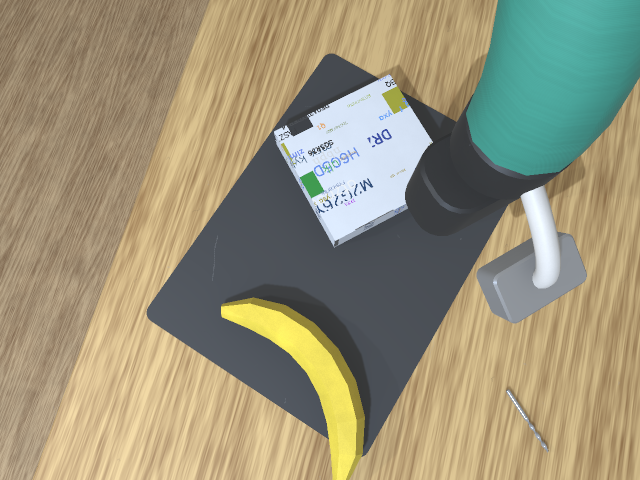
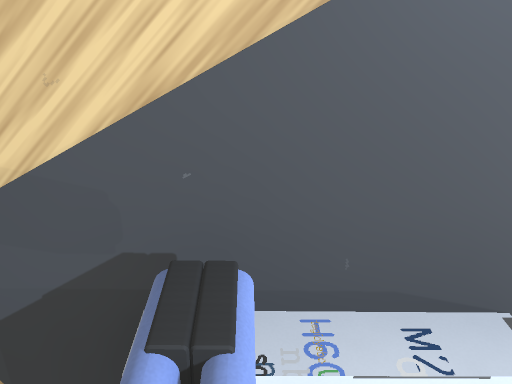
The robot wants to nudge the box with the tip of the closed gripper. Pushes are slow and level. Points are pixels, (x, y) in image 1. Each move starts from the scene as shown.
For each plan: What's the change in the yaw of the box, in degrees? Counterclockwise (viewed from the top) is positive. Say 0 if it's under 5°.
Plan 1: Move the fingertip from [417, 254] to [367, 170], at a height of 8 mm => 0
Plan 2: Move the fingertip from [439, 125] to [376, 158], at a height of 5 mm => 0
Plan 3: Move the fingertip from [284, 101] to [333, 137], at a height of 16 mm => 0
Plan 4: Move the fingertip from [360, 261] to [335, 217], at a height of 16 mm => -13
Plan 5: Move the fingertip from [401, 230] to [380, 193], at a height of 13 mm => 0
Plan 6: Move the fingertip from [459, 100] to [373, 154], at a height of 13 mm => 0
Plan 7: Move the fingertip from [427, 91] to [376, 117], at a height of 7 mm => 14
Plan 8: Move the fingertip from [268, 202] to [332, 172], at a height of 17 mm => 0
